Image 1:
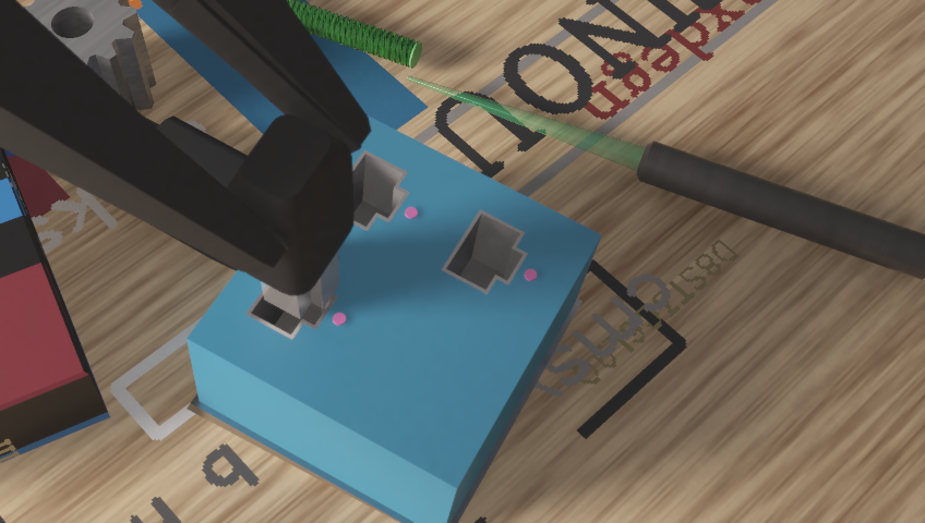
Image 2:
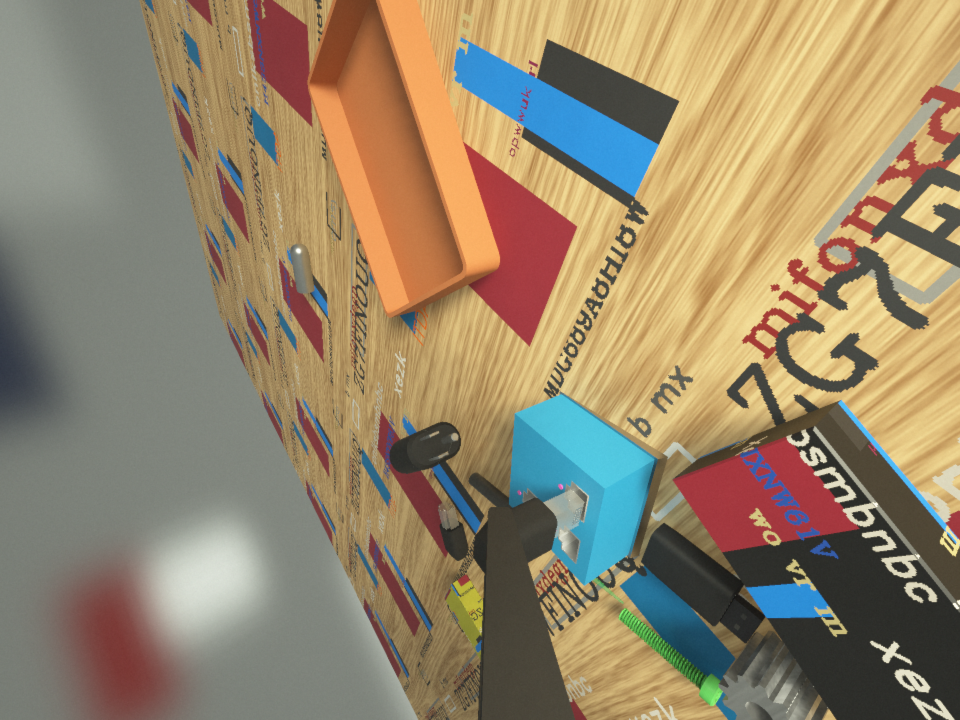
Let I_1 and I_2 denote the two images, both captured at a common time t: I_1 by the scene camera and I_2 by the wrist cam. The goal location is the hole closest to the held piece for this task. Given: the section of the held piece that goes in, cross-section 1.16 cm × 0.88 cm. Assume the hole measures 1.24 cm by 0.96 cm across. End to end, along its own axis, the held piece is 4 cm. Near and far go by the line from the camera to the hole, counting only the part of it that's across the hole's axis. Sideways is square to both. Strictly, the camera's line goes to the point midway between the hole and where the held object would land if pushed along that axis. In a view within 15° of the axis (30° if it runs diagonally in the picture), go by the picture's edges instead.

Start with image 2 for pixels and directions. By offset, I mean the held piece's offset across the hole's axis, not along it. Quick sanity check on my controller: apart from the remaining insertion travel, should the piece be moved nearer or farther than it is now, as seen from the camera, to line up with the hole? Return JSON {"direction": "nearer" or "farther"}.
{"direction": "nearer"}

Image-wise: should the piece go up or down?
Up

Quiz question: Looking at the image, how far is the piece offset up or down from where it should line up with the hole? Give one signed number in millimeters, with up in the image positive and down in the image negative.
-1.1 mm

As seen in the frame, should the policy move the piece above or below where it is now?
Above

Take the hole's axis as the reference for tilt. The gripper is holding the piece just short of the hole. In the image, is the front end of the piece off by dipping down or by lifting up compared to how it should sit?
down

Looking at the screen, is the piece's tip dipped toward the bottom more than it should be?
Yes

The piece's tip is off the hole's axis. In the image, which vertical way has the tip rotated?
Down

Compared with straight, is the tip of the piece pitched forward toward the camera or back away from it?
The tip is pitched back away from the camera.
